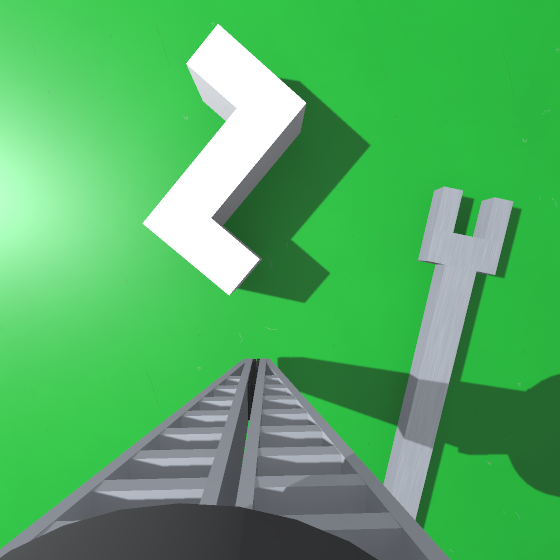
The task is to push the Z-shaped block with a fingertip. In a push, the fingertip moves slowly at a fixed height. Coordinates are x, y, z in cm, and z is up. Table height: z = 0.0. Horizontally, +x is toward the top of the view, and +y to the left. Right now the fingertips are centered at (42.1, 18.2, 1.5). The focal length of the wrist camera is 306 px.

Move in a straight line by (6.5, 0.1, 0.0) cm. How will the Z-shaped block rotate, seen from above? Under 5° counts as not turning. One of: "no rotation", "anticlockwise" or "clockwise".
no rotation

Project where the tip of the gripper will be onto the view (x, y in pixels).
(254, 249)

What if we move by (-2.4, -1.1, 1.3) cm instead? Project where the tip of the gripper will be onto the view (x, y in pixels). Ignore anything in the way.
(278, 432)

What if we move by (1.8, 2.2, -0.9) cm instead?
(216, 335)
